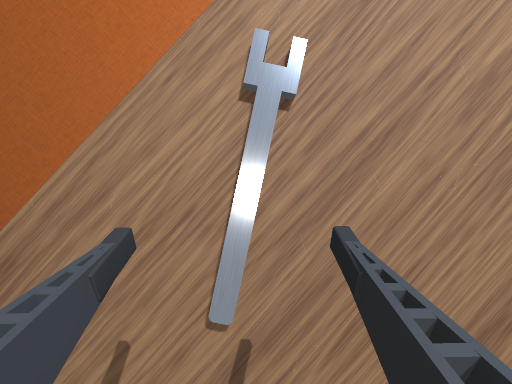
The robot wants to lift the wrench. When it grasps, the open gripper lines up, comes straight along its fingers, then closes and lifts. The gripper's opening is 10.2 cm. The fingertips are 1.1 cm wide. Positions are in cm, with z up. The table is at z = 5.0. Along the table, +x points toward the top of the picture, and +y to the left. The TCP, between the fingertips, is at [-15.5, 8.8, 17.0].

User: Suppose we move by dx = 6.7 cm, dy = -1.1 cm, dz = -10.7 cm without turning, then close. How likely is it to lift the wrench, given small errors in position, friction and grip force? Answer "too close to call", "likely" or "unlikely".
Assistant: too close to call

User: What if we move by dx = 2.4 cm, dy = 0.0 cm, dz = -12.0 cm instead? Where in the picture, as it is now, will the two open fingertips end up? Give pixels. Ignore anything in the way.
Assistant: [192, 193] and [292, 192]

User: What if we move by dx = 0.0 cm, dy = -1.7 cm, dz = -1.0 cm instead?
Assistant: [174, 235] and [356, 233]
